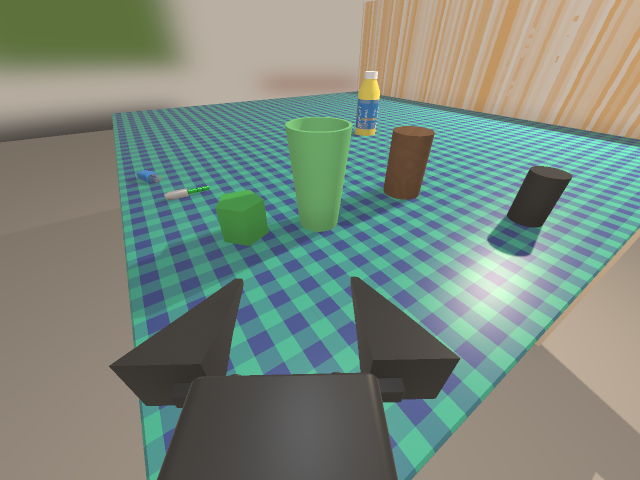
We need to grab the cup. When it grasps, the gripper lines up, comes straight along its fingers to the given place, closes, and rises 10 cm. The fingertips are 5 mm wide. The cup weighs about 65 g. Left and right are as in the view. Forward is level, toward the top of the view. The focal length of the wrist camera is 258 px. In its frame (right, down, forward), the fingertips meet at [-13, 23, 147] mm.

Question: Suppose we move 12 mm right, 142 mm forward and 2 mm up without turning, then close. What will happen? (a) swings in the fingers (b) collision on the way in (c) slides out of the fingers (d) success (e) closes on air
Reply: c

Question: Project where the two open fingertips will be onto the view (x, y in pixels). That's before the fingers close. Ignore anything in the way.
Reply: [288, 177] and [349, 177]
